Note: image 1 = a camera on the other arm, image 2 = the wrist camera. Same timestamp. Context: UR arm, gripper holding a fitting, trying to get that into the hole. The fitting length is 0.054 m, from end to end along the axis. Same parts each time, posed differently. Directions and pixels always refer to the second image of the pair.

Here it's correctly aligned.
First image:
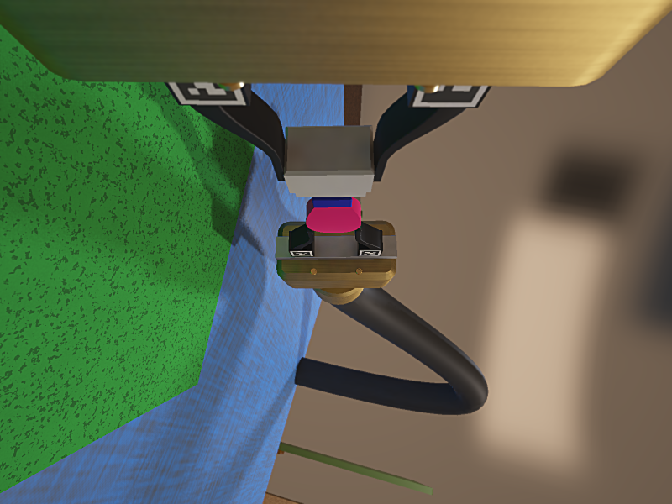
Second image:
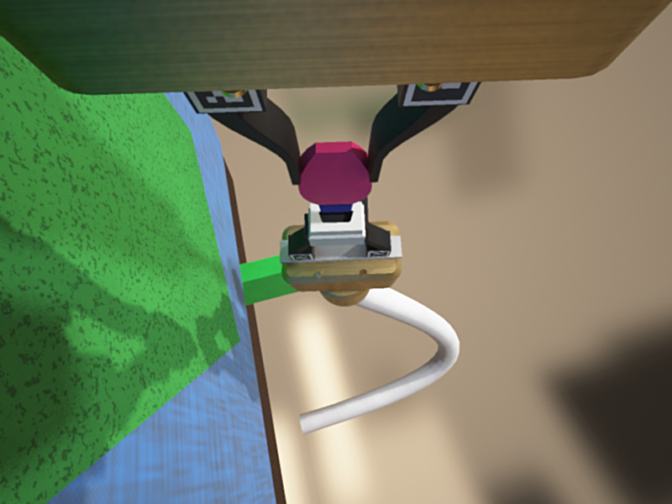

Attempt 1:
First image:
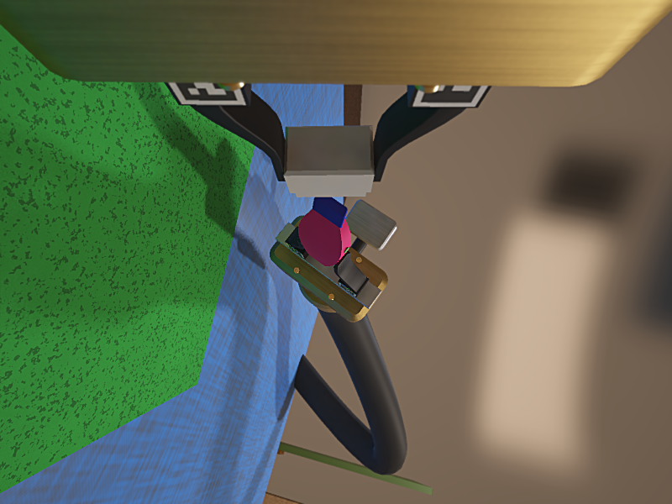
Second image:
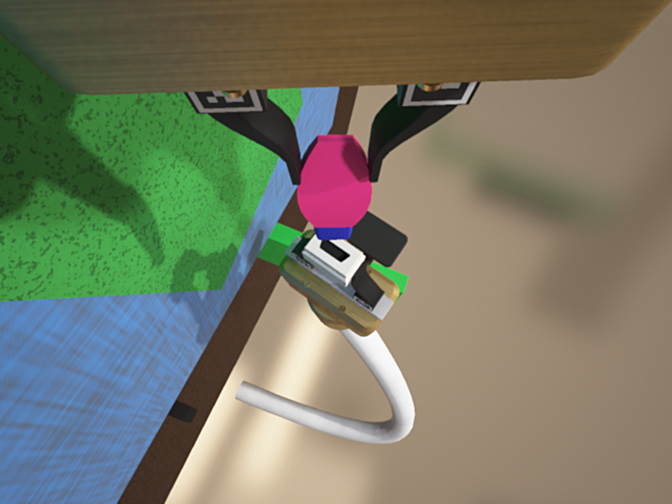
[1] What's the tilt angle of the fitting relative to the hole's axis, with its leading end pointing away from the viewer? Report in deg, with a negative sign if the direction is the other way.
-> -20

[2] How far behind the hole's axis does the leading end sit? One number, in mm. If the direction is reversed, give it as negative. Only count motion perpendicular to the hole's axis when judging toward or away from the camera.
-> 0.1
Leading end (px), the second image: (333, 234)
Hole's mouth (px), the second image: (333, 250)
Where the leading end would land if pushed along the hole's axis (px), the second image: (333, 250)

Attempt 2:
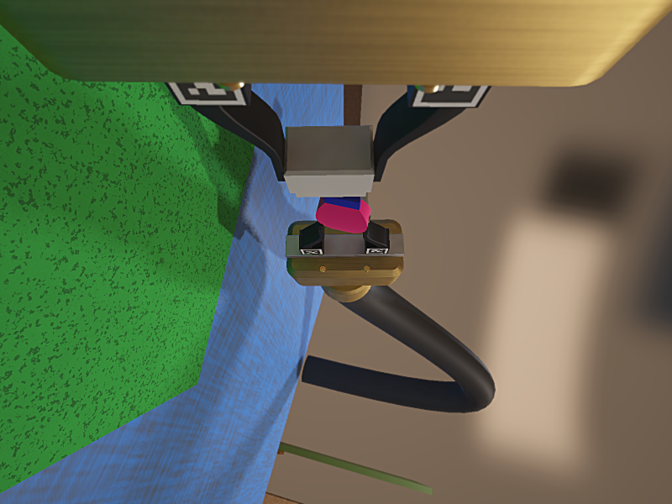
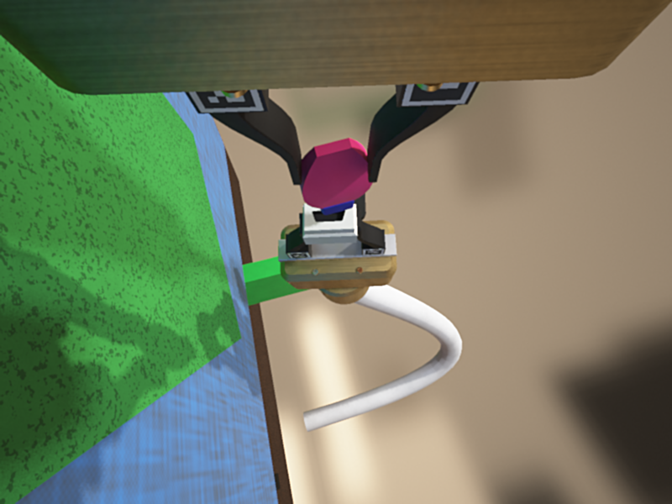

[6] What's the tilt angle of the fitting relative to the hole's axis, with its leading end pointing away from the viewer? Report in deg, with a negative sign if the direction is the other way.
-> 0

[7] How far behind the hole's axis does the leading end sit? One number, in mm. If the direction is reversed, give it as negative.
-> -3.4
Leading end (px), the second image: (337, 206)
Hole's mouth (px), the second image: (328, 215)
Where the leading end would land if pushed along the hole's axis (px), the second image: (338, 220)

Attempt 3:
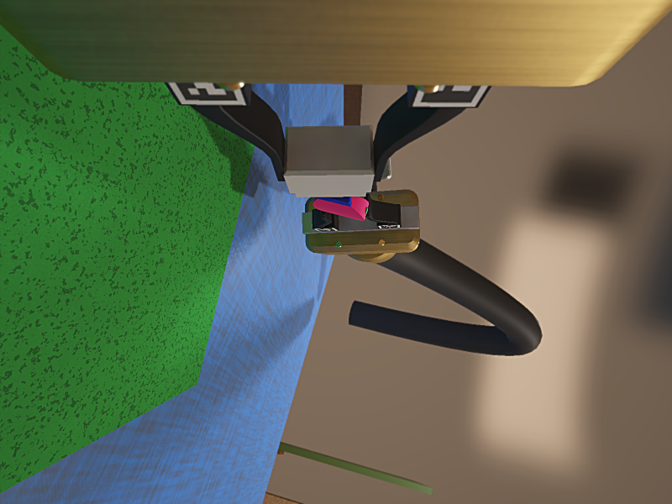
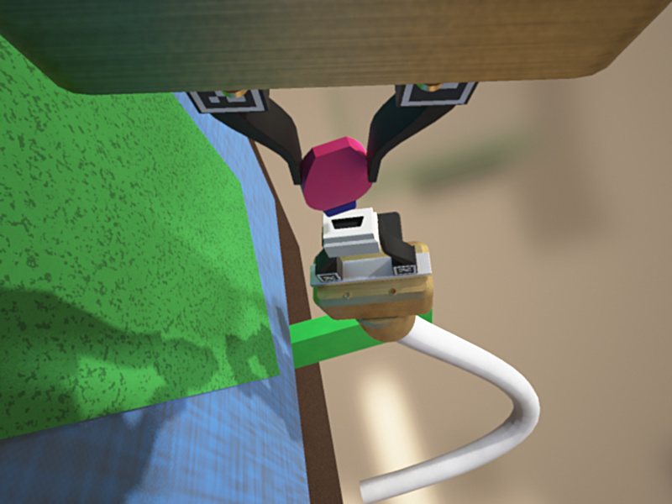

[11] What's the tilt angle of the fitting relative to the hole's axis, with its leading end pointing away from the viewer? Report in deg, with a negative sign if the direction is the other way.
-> 11

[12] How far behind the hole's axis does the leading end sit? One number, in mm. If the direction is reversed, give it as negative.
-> -3.8
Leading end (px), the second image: (340, 207)
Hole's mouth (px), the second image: (347, 222)
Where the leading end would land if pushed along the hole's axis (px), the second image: (347, 229)

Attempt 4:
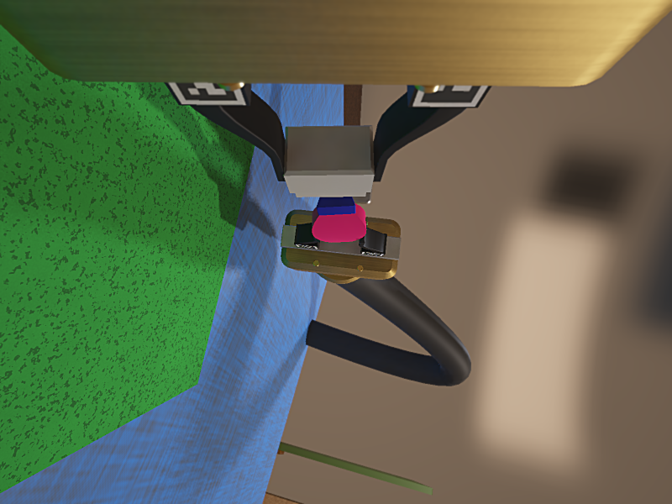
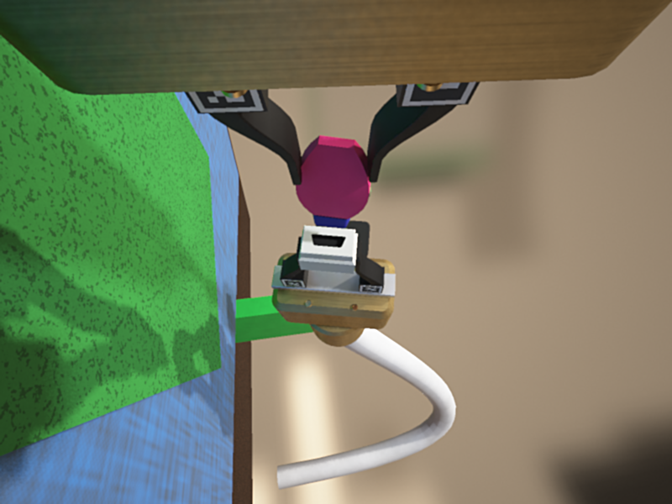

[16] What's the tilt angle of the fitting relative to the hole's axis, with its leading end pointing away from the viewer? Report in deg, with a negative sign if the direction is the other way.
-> -3

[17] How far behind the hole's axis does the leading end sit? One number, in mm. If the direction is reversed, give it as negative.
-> 1.4
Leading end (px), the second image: (330, 221)
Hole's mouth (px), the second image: (328, 240)
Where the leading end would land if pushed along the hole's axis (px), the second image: (331, 238)
